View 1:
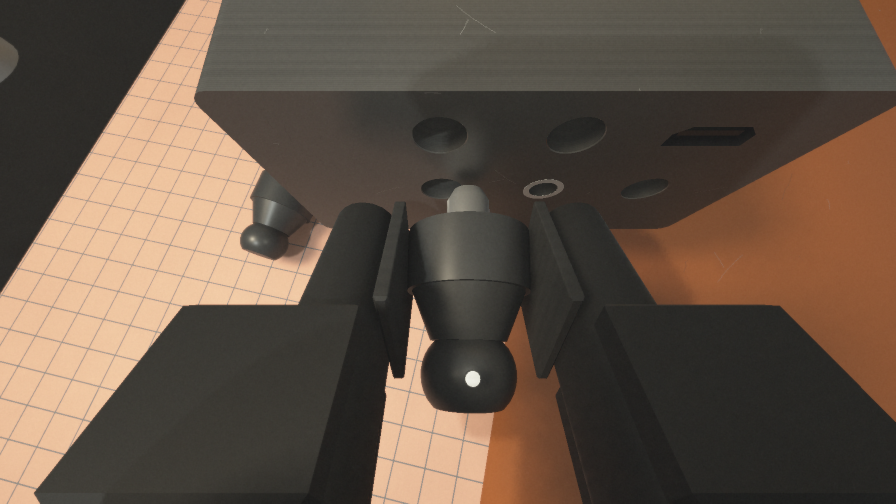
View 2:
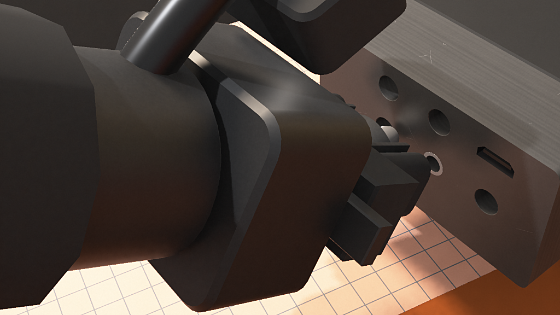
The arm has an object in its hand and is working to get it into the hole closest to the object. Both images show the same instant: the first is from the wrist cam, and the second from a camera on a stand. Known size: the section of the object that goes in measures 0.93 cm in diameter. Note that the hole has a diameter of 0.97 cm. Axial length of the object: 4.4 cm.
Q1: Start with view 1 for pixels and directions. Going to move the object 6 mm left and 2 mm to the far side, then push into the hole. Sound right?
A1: Yes. It's already straight, so go ahead.
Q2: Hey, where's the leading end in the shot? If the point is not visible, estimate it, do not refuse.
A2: (468, 192)
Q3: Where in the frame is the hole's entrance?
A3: (441, 189)
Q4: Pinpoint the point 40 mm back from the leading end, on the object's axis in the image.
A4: (468, 382)
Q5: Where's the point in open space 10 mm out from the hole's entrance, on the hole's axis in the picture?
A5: (441, 228)
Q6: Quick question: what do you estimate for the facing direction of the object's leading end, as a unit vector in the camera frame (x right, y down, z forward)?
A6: [0.02, -0.95, 0.31]
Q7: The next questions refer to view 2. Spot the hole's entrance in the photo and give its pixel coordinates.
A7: (384, 129)
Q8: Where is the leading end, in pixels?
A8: (392, 134)
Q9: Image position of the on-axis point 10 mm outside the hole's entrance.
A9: (365, 141)
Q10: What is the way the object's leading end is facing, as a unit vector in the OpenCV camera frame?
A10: [0.79, -0.42, 0.44]
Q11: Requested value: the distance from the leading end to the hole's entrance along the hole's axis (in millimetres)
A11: 2 mm
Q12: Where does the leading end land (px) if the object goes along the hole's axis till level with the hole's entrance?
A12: (396, 132)
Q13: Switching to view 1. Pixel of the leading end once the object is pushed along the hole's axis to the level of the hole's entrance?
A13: (467, 184)
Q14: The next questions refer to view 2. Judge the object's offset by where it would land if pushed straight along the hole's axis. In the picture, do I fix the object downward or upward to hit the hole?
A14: Fix it upward in the picture.
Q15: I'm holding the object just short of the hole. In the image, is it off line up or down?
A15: down
